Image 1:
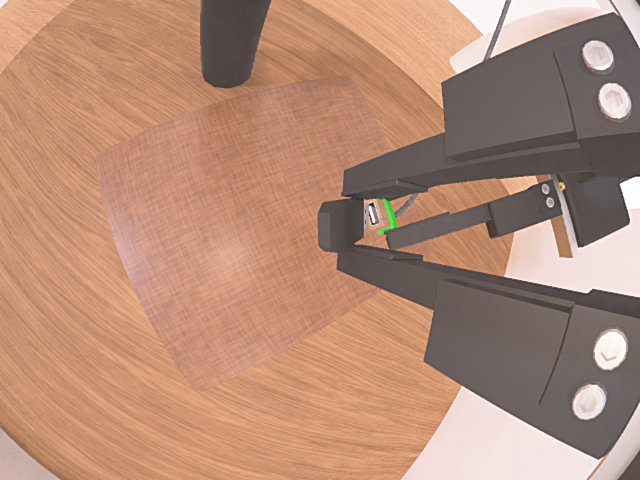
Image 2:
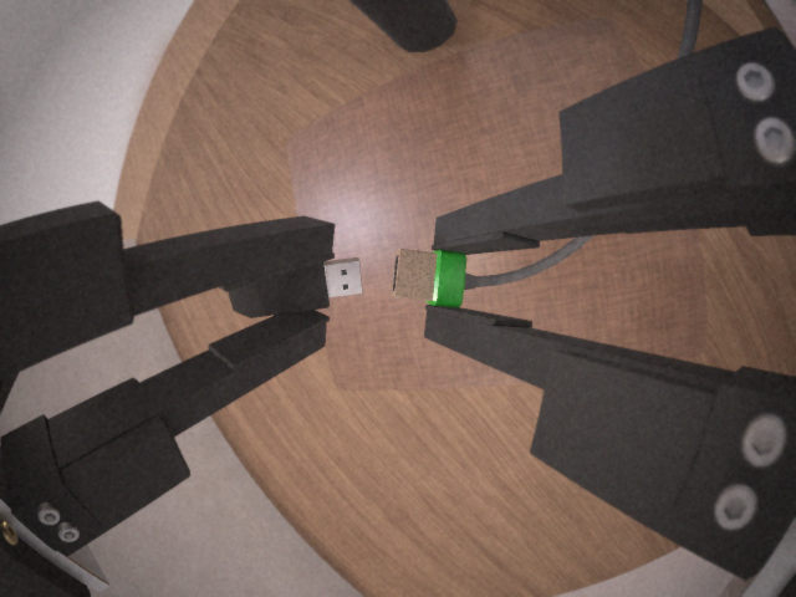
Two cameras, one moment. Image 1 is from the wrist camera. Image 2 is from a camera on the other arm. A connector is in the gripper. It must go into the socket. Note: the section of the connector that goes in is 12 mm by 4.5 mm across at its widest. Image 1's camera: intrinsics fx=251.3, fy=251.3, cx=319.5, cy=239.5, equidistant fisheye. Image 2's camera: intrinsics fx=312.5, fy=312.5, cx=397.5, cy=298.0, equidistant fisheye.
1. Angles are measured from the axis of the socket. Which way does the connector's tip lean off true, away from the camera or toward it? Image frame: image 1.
Away
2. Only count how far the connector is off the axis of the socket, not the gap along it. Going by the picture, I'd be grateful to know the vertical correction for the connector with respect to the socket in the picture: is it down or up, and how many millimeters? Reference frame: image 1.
Up, 2 mm
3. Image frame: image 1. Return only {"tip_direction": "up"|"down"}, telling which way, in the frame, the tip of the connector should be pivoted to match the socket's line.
{"tip_direction": "down"}
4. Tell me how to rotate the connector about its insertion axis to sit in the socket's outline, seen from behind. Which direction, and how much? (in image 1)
Counterclockwise, 21.8 degrees
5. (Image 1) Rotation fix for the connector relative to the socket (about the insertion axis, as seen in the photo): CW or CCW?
CCW
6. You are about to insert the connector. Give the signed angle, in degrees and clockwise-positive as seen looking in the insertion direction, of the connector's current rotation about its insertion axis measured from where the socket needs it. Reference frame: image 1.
+21.8°
